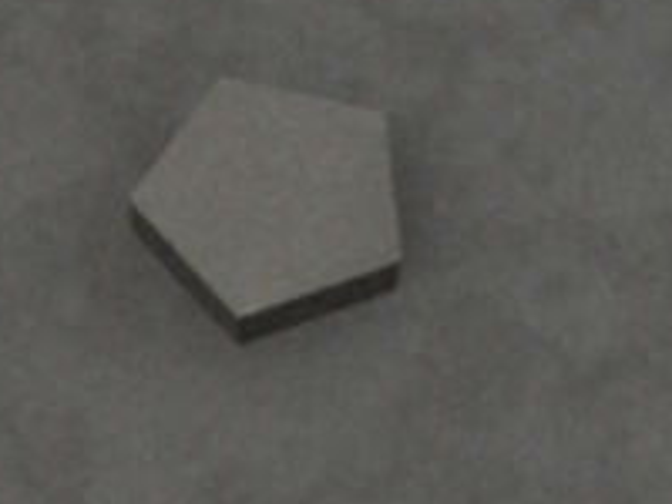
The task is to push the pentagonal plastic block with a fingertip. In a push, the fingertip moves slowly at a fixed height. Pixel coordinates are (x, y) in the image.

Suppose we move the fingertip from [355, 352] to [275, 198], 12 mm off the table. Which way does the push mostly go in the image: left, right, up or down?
up

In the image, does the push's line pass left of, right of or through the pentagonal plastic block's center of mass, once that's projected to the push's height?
Through it

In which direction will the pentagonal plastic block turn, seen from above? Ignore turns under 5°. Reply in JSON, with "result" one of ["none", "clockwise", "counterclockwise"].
{"result": "none"}
